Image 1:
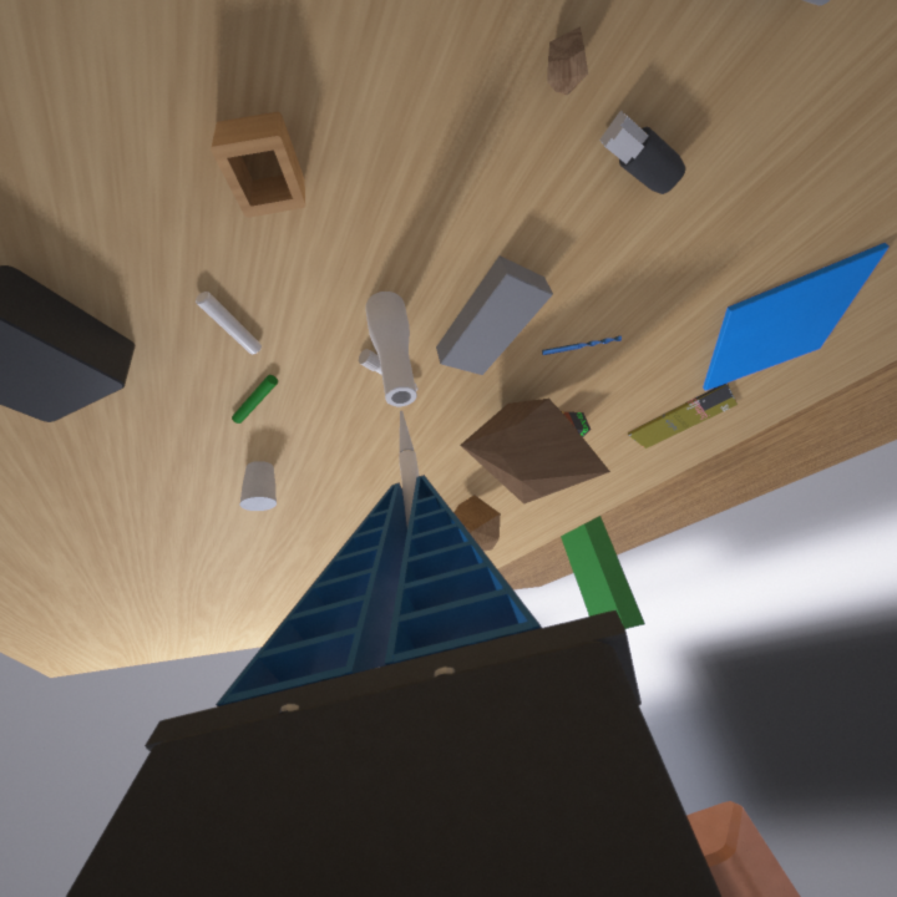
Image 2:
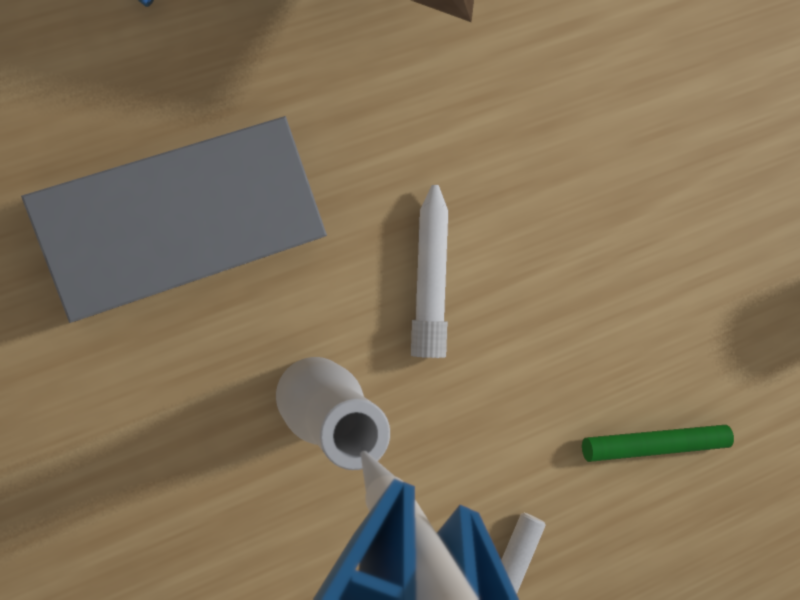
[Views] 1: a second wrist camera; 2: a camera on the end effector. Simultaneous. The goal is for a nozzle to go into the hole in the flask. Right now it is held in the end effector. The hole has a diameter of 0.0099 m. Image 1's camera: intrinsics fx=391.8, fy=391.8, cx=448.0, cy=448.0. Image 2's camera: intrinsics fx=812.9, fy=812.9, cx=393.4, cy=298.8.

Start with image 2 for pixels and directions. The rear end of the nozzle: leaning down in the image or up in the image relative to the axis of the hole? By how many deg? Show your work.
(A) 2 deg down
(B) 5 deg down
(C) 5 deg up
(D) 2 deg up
Tip at [363, 454]
50 mm back along its center line: [418, 554]
If it were straight, that would be at [431, 524]
The difference has a component of 30.1 px down in the image
At about 6.87 px/mm, that's 30.1 / 6.87 = 4.4 mm
Its rear end leans asin(4.4 / 50) = 5° that way, so its tip points up in the image
Answer: B
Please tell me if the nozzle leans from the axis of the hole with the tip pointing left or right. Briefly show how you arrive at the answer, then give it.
Tip at [363, 454]
50 mm back along its center line: [418, 554]
If it were straight, that would be at [431, 524]
The difference has a component of 12.8 px left
At about 6.68 px/mm, that's 12.8 / 6.68 = 1.9 mm
Its rear end leans asin(1.9 / 50) = 2° that way, so its tip points right
Answer: right
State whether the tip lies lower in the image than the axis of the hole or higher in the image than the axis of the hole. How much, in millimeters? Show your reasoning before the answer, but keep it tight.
Tip at [363, 454], hole at [355, 435]
Gap along the axis ≈ 9.7 mm
Pushed straight in, it lands at [355, 445]
Its miss has a component of 9.9 px down in the image
Scale that way ≈ 4.61 px/mm
Offset = 9.9 / 4.61 = 2.1 mm
Answer: lower, 2.1 mm
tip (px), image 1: [401, 411]
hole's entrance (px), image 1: [401, 397]
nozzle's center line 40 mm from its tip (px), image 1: [411, 483]
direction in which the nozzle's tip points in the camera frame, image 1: [-0.17, -0.80, 0.57]
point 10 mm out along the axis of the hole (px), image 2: [364, 443]
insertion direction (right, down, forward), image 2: [-0.23, -0.02, 0.97]
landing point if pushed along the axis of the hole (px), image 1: [398, 395]
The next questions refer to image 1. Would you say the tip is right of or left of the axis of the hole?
left
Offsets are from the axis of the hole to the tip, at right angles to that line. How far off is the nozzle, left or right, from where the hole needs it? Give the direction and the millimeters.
1.3 mm left
